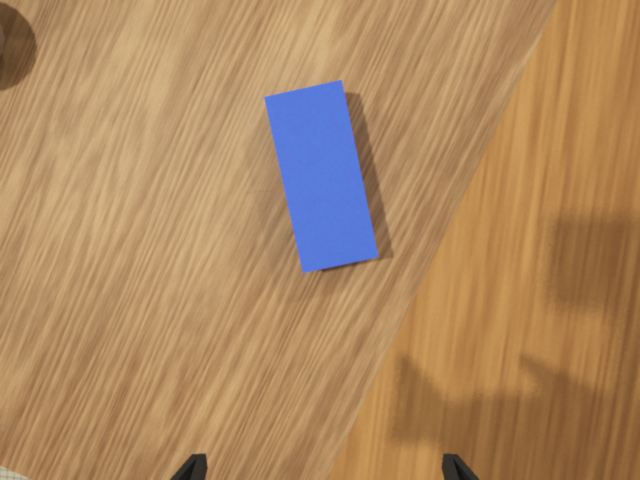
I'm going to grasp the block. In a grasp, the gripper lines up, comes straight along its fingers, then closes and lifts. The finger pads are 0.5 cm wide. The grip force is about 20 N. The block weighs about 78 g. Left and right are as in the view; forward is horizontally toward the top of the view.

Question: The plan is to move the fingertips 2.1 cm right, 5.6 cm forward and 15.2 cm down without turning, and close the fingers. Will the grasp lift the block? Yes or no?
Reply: No

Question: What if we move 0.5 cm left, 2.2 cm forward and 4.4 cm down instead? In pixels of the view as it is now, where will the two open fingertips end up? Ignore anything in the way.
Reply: [222, 321] and [393, 320]

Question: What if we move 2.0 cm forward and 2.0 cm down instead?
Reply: [223, 350] and [425, 350]

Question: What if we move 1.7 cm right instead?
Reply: [278, 461] and [514, 461]

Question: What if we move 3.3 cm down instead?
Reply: [233, 402] and [415, 402]
